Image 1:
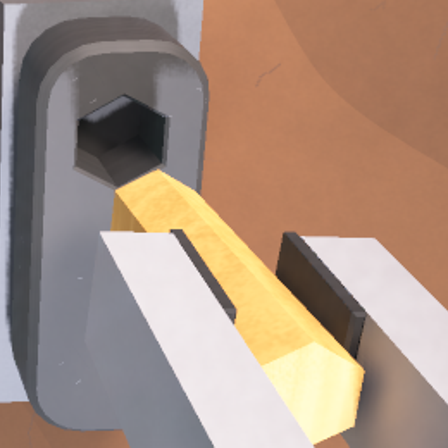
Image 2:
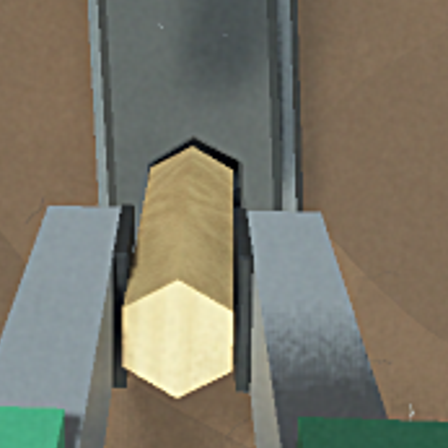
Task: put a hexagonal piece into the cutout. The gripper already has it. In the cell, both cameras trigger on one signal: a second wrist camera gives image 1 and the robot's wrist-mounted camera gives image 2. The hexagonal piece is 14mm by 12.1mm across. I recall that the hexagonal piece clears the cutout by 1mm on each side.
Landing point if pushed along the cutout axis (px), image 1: (121, 168)
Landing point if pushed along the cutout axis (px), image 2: (193, 161)
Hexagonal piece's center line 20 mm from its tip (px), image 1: (206, 278)
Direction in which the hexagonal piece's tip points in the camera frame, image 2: [0.09, -0.20, 0.98]
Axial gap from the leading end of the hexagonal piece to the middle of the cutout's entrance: 15.2 mm
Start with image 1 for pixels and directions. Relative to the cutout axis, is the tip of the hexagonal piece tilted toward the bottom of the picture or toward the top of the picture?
Down
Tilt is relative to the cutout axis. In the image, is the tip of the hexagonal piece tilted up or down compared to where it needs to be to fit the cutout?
down
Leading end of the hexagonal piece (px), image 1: (152, 212)
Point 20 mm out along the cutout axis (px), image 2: (194, 233)
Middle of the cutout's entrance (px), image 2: (195, 188)
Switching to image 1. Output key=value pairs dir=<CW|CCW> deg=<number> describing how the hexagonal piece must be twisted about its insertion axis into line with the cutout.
dir=CCW deg=3
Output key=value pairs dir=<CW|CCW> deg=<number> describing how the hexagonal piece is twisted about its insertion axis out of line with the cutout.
dir=CW deg=3
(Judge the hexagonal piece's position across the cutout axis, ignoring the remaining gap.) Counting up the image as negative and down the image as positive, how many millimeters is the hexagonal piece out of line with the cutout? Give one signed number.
+4.5 mm
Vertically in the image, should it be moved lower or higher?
Higher
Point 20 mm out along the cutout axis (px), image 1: (163, 199)
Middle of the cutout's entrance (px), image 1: (121, 143)
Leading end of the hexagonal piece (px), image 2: (191, 192)
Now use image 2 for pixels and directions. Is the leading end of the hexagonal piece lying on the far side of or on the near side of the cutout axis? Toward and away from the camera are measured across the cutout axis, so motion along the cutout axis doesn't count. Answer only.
Near side
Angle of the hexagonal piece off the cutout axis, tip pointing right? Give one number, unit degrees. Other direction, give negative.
1
